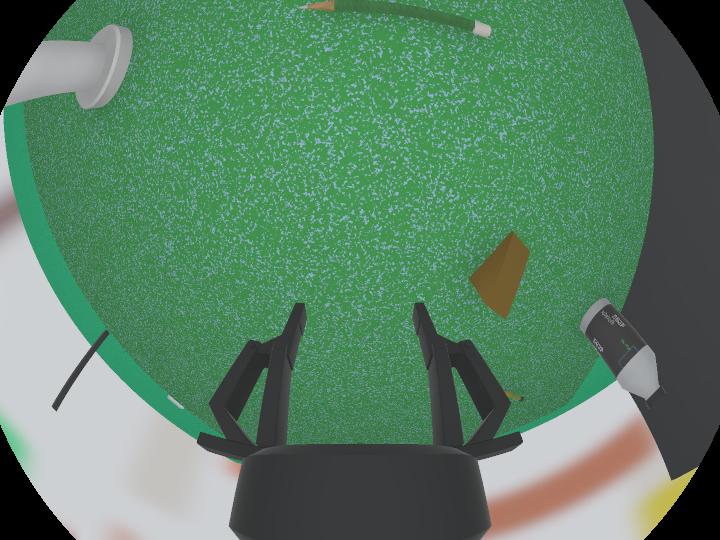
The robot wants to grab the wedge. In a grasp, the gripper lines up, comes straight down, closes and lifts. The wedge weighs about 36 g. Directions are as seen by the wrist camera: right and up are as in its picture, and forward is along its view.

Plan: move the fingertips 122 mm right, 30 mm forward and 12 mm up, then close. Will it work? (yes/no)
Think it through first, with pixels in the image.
Open fingertips: [471, 286] and [534, 284]
Their height above the table: 26 mm
Way in: clear.
The fingers overlap it by 11 mm from their tips.
They meet a corner or a slope.
That's too steep for friction to hold.
Answer: no
